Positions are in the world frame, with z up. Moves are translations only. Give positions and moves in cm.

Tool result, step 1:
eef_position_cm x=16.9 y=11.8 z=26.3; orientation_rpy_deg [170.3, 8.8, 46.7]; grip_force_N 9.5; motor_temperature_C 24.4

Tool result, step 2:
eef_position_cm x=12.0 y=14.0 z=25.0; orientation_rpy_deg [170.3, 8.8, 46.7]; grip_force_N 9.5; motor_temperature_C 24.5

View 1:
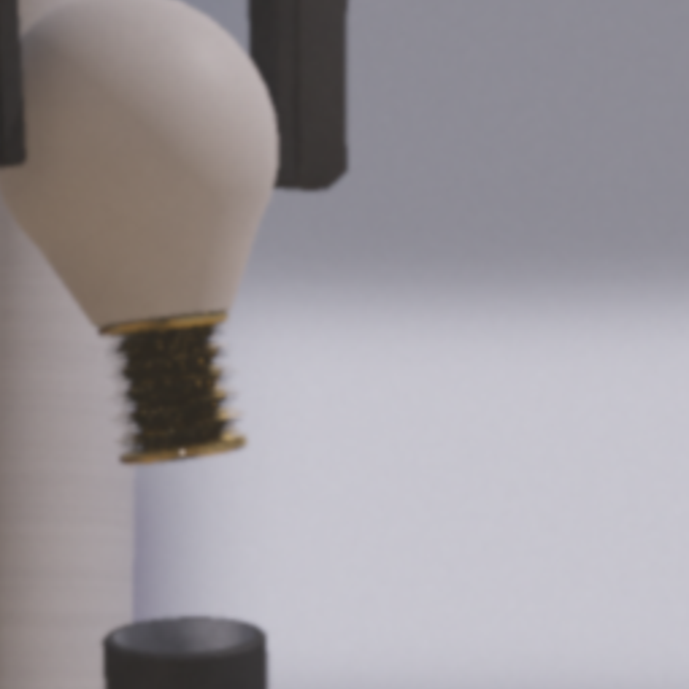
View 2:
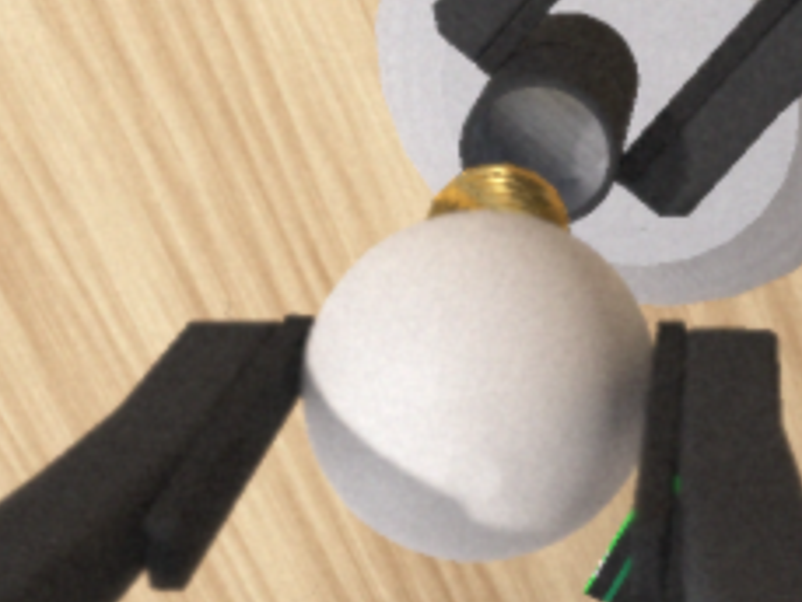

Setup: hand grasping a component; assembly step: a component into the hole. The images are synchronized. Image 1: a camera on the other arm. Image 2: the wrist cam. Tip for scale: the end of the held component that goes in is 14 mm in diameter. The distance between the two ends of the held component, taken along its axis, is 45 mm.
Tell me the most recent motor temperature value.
24.5 C
